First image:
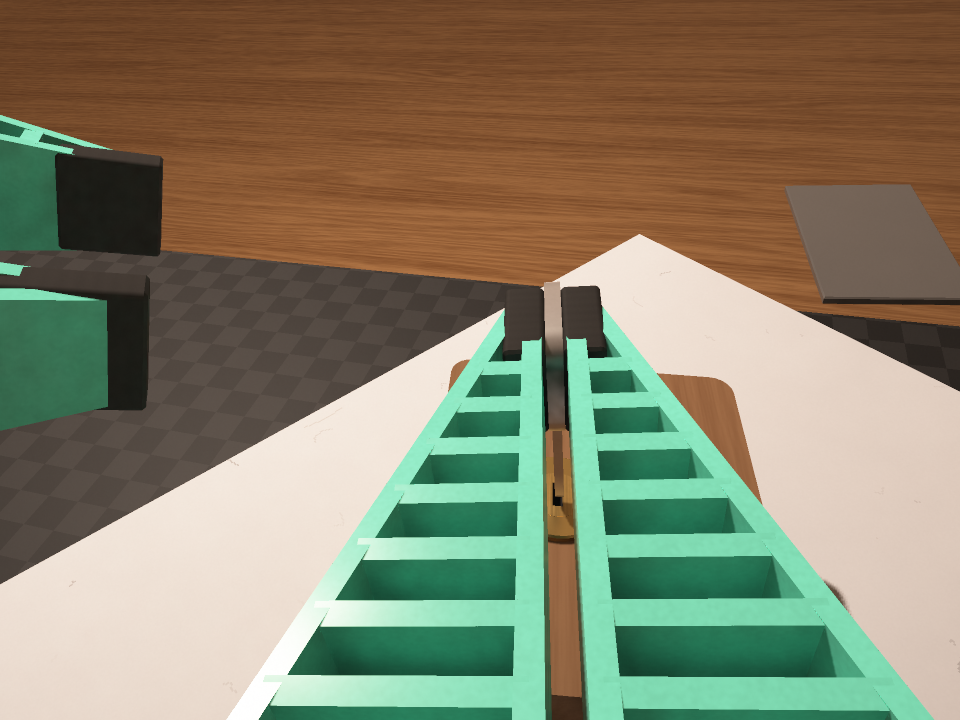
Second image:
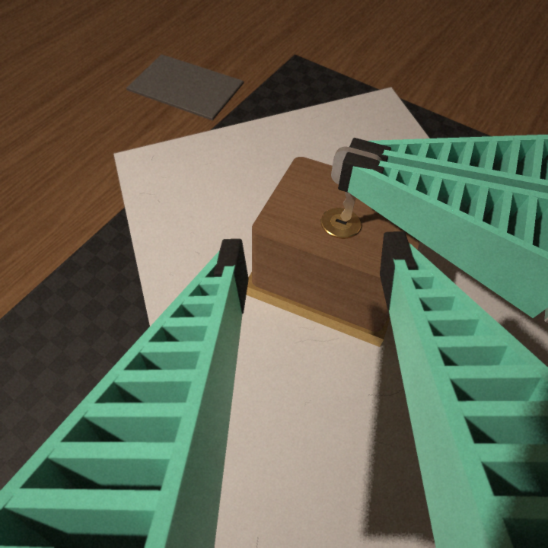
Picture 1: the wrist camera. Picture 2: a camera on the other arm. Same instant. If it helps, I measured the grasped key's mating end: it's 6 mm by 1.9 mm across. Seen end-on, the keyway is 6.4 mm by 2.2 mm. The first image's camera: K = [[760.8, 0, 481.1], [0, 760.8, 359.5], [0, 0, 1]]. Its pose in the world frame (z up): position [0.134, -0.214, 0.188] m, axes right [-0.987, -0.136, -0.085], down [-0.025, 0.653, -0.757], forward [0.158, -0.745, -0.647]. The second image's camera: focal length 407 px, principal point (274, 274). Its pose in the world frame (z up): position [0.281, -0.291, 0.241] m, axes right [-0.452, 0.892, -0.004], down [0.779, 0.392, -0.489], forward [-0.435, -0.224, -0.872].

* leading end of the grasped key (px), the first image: (559, 493)
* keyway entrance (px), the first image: (557, 494)
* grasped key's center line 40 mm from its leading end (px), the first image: (554, 349)
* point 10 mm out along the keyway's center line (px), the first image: (562, 463)
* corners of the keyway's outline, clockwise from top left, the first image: (552, 482), (562, 483), (562, 506), (552, 505)
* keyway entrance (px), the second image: (341, 221)
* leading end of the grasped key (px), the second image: (344, 219)
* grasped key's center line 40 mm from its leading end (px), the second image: (356, 167)
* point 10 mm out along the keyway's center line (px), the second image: (344, 208)
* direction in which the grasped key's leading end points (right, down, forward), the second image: [0.01, 0.49, 0.87]
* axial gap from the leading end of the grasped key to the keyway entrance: 0.0022 m
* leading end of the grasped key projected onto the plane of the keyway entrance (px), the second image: (344, 222)
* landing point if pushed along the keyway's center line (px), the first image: (558, 500)

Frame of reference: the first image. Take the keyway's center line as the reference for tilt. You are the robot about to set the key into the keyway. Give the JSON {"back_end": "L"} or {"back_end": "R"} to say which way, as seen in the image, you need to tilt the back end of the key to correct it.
{"back_end": "R"}

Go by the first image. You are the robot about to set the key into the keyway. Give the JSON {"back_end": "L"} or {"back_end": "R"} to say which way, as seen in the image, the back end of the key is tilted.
{"back_end": "L"}

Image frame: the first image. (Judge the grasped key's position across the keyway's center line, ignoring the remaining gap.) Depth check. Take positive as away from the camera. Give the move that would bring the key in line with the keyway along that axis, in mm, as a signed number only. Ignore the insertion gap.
+1.6

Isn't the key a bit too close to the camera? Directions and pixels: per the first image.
Yes

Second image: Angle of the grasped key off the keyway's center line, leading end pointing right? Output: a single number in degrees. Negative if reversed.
1
